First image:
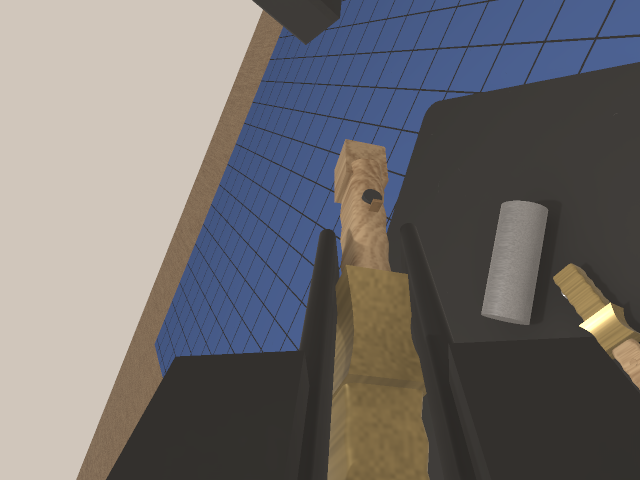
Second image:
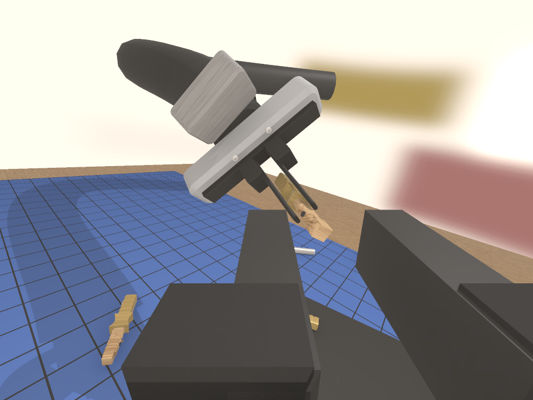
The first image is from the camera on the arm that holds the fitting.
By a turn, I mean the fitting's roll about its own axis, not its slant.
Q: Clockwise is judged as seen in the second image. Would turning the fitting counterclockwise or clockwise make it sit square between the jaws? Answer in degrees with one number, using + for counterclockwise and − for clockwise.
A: -20

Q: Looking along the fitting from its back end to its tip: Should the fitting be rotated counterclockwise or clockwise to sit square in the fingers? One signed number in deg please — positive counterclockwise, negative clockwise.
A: +20

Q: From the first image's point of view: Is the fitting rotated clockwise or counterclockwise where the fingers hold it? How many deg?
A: 20° clockwise
